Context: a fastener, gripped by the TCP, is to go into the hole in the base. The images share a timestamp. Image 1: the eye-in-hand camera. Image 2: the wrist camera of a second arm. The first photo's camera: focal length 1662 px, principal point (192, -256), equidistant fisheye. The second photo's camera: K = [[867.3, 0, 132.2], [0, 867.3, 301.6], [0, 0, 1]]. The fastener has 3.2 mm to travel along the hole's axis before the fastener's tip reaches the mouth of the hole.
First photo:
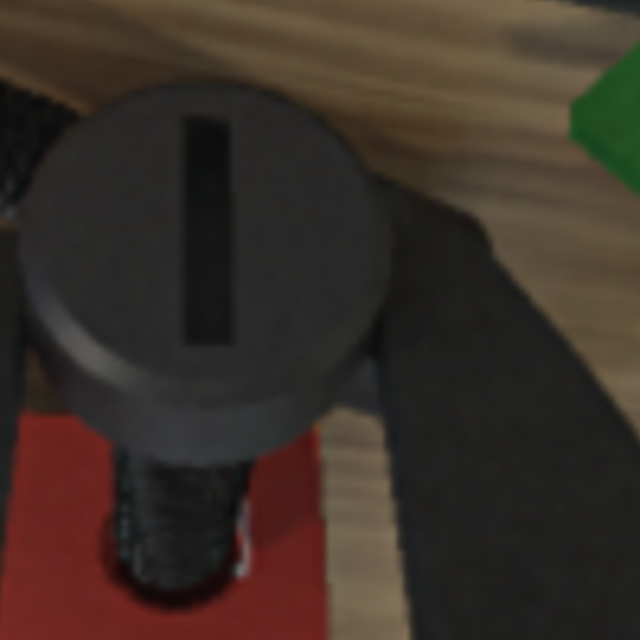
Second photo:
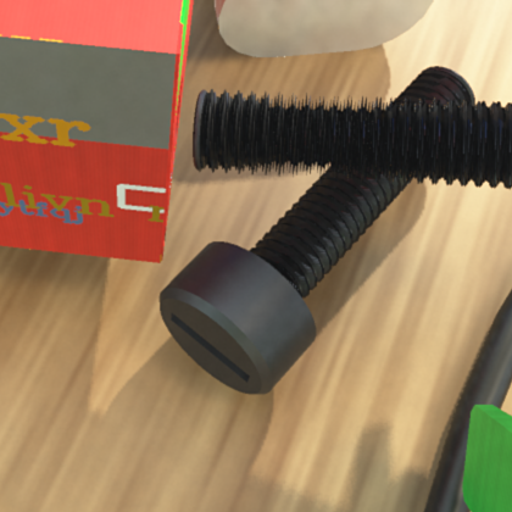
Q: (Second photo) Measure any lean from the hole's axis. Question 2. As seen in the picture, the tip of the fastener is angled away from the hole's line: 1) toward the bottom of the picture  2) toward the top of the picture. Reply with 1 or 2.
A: 1

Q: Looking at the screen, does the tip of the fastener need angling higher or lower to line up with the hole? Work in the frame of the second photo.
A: Higher

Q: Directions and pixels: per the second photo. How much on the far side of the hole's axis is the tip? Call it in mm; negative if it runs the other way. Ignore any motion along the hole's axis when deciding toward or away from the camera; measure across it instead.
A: 0.1

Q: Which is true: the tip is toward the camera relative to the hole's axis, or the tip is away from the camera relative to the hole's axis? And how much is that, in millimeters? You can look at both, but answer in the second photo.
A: 0.1 mm away

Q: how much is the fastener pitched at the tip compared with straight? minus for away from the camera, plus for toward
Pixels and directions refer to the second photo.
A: -9°

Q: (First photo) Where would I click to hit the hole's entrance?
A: (177, 543)

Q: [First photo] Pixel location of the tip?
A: (174, 530)

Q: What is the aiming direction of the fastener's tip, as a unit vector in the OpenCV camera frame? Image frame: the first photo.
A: [-0.04, 0.69, 0.73]

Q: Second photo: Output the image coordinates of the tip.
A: (198, 130)

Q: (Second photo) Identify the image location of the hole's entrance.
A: (176, 129)

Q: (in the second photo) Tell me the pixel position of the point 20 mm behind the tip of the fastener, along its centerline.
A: (339, 137)

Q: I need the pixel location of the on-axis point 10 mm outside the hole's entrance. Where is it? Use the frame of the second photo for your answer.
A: (245, 136)

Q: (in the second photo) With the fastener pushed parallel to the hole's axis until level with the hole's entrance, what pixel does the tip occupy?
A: (176, 128)

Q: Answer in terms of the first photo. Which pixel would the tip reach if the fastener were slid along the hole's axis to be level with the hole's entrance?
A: (175, 543)

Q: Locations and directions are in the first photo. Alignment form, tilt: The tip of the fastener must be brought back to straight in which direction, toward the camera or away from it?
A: The tip must be brought back 9° toward the camera.

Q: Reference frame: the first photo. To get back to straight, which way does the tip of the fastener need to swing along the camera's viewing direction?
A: Toward the camera

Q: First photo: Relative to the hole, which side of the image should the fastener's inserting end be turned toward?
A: Right

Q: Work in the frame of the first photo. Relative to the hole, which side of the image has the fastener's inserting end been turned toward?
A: Left
